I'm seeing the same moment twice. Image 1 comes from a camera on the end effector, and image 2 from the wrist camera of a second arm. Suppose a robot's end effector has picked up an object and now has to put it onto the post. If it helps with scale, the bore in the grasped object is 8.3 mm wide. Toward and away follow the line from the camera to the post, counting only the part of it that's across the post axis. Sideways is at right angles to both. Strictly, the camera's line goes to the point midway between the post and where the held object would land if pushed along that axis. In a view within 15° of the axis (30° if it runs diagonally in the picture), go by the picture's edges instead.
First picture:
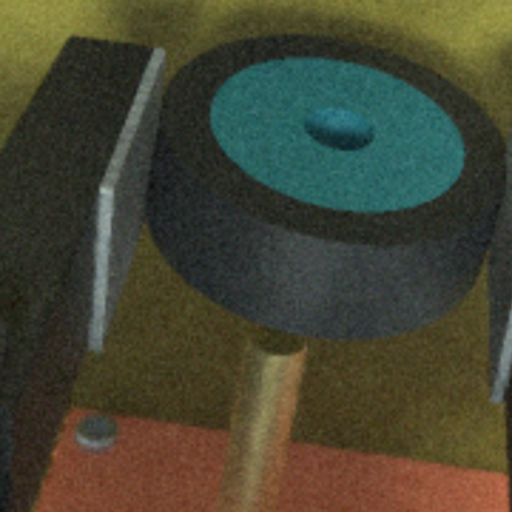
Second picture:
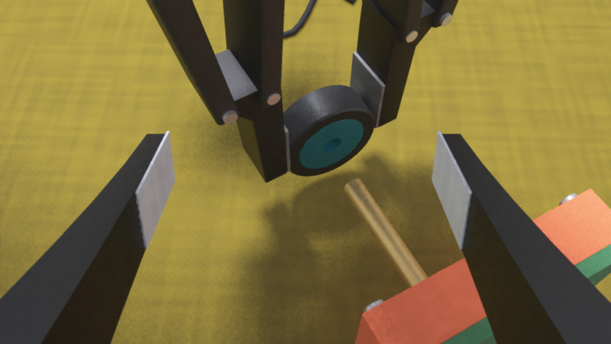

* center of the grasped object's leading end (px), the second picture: (331, 145)
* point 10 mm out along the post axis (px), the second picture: (338, 166)
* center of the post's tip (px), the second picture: (351, 185)
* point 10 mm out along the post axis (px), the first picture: (290, 271)
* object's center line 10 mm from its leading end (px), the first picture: (333, 154)
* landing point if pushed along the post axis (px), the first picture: (292, 345)
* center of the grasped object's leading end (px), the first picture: (316, 222)
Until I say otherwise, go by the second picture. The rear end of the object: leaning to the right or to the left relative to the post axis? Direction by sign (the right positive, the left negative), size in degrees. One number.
2.2
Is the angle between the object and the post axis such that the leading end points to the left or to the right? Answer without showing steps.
left
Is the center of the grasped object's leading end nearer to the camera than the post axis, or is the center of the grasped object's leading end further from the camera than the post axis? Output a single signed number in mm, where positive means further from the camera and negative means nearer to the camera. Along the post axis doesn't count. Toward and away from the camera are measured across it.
-0.9
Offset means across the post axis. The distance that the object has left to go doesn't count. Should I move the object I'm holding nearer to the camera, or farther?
I should move it farther.
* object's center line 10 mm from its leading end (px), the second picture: (320, 127)
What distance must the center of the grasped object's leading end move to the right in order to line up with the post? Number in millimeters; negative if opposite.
-2.4
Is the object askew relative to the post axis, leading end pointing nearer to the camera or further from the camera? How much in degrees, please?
1.0 degrees nearer
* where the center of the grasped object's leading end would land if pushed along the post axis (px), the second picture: (356, 180)
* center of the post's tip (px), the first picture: (278, 333)
